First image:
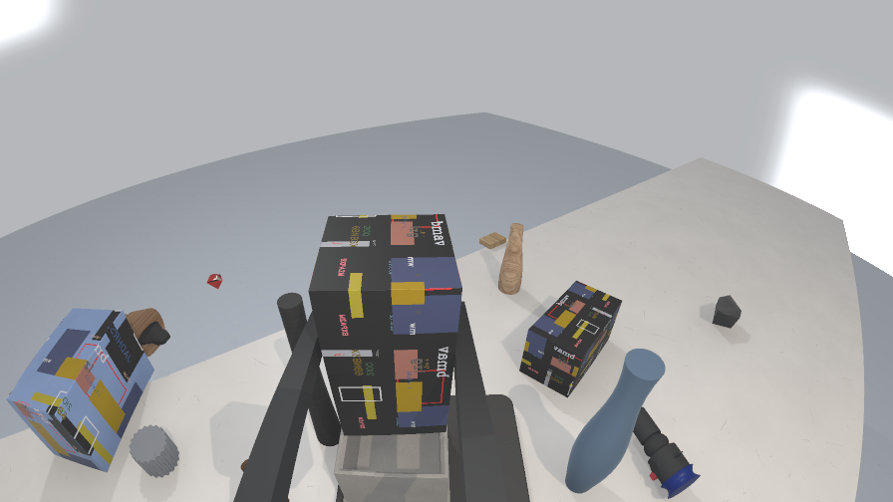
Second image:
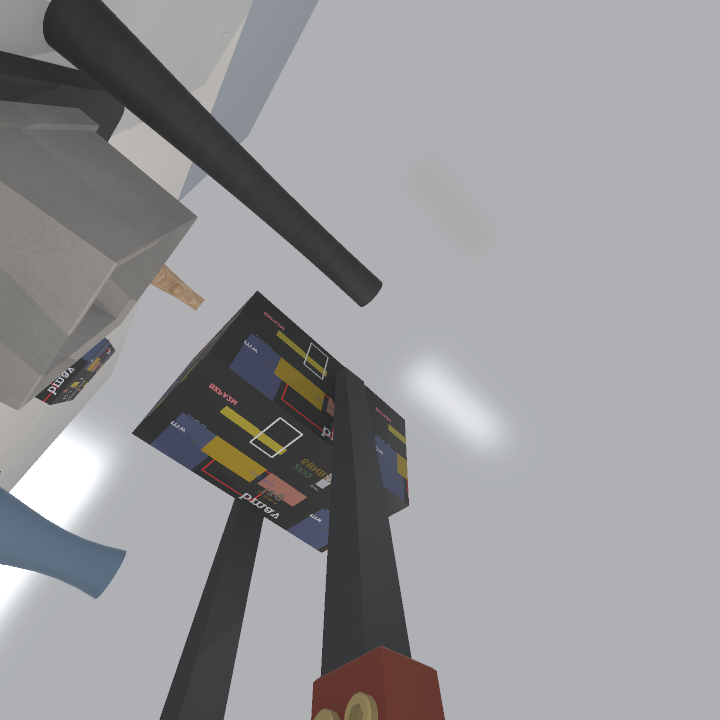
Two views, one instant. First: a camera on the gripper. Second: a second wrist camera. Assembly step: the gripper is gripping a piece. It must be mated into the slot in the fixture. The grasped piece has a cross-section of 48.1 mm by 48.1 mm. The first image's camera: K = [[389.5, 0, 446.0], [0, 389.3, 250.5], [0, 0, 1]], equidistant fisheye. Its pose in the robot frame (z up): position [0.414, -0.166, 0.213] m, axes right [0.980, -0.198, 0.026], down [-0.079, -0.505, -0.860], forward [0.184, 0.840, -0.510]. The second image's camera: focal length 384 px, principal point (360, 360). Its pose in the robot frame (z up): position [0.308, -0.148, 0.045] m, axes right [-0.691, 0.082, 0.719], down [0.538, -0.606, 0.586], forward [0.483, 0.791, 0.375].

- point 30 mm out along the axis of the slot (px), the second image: (198, 355)
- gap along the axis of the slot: 30.6 mm
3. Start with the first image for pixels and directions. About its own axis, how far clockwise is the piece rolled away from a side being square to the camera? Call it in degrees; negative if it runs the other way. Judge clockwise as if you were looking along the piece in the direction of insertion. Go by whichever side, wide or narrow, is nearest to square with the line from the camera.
+2
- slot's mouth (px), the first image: (393, 430)
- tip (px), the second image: (199, 356)
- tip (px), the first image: (393, 394)
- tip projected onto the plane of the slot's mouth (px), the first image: (397, 427)
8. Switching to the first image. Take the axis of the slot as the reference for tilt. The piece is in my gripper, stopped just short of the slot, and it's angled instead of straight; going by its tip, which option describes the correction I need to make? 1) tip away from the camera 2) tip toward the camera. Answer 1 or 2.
2
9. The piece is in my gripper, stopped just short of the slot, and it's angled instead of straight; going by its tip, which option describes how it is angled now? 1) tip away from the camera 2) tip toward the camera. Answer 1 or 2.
1
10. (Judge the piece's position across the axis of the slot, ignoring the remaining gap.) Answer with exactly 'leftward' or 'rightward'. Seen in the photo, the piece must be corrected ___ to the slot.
leftward
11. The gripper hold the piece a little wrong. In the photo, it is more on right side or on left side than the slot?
Right side
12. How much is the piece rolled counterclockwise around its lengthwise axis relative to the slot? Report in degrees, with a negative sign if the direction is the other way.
+5
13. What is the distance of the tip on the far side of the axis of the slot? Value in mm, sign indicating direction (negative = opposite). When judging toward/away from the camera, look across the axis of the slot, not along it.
+1.9
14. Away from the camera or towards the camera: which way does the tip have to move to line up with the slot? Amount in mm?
towards, 1.9 mm
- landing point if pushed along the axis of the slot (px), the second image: (120, 303)
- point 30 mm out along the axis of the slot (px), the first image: (389, 398)
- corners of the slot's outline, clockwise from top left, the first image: (354, 393), (439, 395), (441, 470), (341, 467)
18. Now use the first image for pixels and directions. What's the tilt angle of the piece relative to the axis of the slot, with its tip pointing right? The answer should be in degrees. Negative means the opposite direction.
-1
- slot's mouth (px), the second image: (119, 302)
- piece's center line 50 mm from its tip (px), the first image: (388, 325)
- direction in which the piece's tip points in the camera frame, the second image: [-0.70, -0.63, -0.34]
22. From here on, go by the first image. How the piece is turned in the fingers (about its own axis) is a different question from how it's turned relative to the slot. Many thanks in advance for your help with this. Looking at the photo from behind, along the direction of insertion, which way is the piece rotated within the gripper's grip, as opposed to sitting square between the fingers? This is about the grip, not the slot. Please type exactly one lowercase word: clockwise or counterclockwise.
counterclockwise
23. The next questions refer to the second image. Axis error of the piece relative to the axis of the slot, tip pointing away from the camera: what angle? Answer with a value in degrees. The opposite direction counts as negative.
+1
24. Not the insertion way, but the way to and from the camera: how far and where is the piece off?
2.9 mm too far from the camera
